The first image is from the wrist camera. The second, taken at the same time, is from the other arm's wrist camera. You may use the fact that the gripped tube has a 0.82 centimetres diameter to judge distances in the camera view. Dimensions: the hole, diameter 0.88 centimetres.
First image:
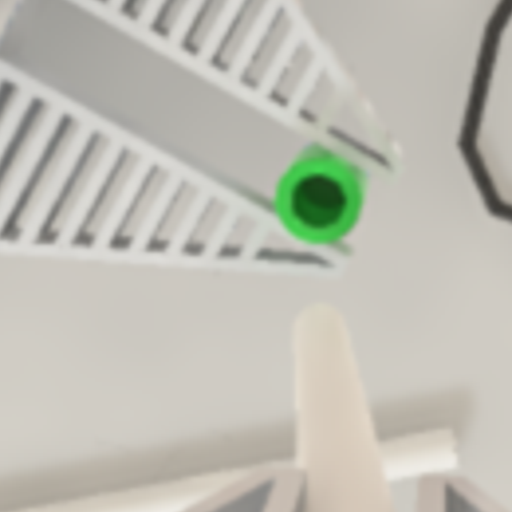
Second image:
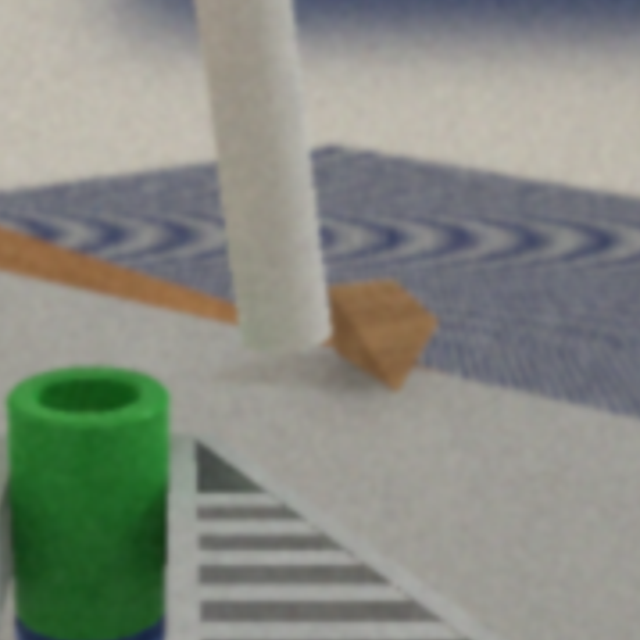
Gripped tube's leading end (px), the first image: (319, 329)
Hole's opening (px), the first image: (318, 201)
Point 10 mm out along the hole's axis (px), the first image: (313, 212)
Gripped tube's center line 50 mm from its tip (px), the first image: (328, 390)
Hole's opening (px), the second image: (88, 392)
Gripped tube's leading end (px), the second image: (286, 337)
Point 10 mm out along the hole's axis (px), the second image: (85, 278)
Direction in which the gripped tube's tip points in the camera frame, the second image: [0.14, 0.96, 0.23]
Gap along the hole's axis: 1.4 mm
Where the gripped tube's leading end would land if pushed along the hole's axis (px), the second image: (285, 351)
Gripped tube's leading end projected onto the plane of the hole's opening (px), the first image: (320, 327)

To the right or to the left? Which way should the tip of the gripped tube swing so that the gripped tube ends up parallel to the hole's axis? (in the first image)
Right

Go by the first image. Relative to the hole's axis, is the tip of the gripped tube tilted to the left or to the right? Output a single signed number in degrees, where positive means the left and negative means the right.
6

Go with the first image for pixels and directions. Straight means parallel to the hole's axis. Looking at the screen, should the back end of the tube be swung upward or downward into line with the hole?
downward

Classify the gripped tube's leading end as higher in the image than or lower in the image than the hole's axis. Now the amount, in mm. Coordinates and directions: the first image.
Lower, 20.4 mm

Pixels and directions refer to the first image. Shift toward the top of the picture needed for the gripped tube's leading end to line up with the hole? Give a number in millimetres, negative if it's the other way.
20.4

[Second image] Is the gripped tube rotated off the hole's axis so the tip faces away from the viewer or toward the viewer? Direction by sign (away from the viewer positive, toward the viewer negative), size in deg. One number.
-2
